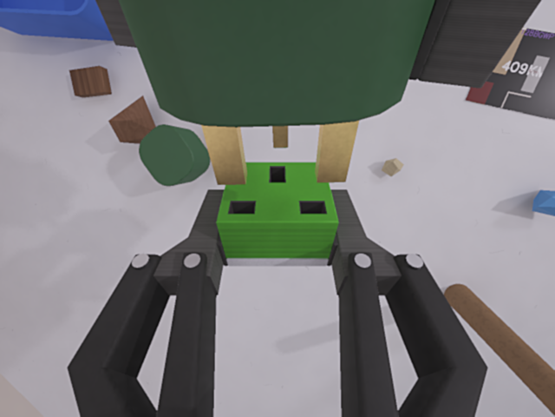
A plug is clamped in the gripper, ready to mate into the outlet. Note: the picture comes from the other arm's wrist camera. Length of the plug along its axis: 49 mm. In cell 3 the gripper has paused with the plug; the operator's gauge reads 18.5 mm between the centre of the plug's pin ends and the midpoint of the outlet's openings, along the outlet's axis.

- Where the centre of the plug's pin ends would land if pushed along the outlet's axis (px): (280, 207)
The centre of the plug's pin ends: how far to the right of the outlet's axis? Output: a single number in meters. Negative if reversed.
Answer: 0.0009
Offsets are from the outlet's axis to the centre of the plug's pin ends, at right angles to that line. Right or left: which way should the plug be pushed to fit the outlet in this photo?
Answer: It should be pushed to the left.
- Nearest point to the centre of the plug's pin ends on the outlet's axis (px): (277, 137)
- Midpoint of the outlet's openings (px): (277, 187)
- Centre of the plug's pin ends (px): (280, 156)
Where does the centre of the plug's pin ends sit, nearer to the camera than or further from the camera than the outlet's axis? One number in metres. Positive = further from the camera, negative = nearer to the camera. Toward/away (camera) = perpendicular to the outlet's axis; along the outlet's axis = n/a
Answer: -0.0095
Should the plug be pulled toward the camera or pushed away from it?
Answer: pushed
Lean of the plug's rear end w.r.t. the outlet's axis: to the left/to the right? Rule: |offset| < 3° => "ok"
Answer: ok
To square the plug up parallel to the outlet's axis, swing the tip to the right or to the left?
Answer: Left
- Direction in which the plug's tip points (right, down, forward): [0.03, 0.70, 0.71]
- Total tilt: 2°
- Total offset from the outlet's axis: 0.0096 m
